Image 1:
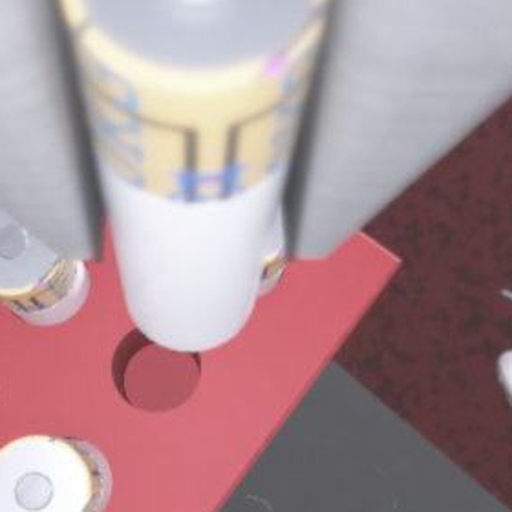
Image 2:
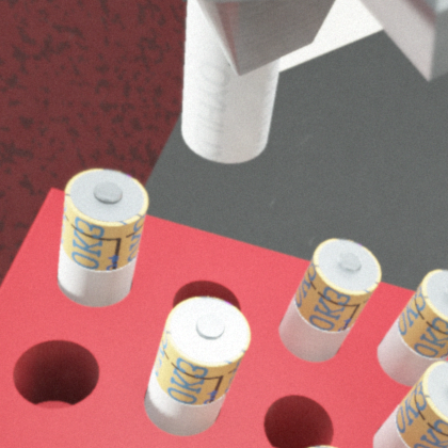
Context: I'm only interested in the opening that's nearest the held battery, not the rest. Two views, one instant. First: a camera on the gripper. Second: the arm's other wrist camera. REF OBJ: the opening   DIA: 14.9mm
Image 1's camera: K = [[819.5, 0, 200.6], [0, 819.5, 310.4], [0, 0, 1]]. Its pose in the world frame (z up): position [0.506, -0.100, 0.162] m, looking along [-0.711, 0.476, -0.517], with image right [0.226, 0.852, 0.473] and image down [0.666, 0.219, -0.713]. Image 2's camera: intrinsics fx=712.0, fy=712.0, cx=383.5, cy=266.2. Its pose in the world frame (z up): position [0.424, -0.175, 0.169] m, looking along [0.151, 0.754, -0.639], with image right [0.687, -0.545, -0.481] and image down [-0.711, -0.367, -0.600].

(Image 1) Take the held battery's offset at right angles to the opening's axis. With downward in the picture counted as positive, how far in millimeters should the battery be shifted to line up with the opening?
+4 mm
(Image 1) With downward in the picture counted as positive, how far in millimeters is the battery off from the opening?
-4 mm
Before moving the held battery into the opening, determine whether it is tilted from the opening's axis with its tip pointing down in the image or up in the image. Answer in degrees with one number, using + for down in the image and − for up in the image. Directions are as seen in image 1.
8
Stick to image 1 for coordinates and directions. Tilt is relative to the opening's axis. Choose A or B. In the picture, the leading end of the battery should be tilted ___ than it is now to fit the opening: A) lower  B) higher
B
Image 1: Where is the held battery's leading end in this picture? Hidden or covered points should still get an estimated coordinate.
(190, 289)
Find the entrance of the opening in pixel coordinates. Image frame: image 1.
(156, 367)
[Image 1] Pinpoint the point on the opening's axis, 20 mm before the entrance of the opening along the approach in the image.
(149, 352)
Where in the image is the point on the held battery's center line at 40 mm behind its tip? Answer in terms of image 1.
(194, 79)
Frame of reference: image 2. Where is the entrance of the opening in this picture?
(207, 307)
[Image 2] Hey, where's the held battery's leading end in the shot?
(225, 134)
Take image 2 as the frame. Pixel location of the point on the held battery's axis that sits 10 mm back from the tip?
(230, 89)
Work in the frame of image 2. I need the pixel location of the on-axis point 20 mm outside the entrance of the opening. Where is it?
(227, 249)
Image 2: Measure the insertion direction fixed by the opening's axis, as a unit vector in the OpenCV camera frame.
[-0.37, 0.61, 0.70]
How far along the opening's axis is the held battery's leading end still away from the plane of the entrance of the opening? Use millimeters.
46 mm
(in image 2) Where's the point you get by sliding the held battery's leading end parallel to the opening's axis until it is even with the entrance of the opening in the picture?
(179, 291)
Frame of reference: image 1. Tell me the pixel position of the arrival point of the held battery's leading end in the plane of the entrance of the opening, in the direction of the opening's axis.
(192, 344)
